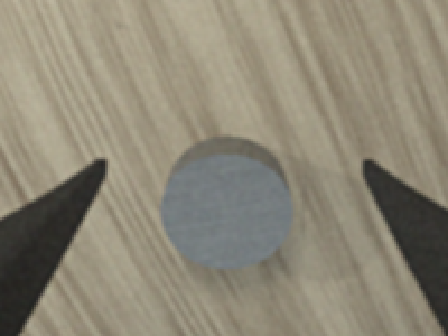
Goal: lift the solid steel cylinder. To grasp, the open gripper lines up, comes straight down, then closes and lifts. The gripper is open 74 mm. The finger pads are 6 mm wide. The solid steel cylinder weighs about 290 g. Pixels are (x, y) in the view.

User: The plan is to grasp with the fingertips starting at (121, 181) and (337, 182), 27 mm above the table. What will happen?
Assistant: The fingers miss it, and close on air.
